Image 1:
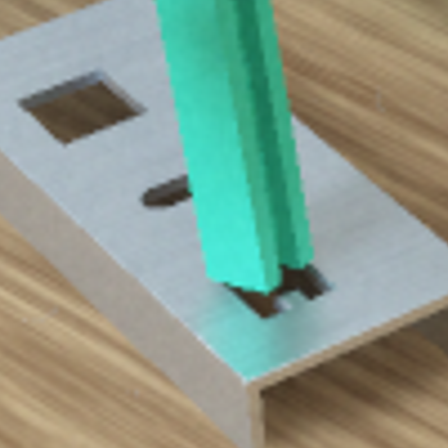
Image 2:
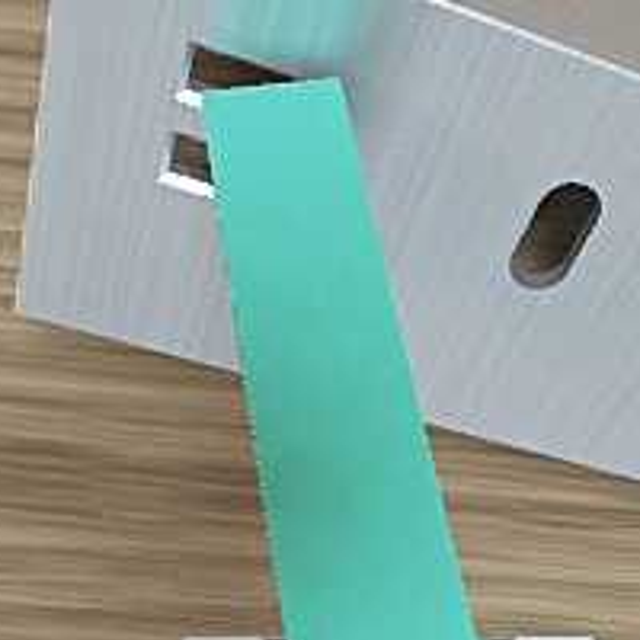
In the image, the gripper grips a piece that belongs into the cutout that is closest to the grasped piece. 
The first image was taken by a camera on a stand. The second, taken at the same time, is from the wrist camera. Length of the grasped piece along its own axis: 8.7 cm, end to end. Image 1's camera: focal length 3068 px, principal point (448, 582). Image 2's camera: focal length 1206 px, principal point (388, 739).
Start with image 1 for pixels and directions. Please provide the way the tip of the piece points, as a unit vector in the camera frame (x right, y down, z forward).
[0.12, 0.83, 0.55]
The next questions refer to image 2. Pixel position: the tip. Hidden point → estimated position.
(274, 142)
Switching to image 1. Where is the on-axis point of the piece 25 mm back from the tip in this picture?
(242, 165)
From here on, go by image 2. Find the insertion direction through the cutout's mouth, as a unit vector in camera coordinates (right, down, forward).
[0.00, -0.86, 0.51]
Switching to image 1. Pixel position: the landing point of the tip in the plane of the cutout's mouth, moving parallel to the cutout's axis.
(262, 279)
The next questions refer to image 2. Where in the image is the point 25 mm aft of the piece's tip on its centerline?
(303, 289)
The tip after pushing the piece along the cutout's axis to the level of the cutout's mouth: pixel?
(274, 133)
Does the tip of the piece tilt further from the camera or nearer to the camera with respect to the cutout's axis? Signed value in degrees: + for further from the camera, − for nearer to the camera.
-2
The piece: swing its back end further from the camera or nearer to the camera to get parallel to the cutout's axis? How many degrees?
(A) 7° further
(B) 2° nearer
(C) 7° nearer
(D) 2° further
B
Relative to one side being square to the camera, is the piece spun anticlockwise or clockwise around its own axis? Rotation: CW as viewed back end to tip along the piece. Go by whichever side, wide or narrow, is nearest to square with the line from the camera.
clockwise
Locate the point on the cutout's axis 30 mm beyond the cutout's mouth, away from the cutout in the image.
(233, 303)
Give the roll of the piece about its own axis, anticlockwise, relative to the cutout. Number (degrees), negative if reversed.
+20
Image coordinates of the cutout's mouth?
(248, 138)
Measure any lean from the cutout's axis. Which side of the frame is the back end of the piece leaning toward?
Right
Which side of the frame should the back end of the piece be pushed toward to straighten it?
Left
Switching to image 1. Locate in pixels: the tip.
(261, 272)
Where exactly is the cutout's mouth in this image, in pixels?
(276, 282)
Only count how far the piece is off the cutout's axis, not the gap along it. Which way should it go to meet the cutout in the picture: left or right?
Right
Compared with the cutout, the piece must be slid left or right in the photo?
Right
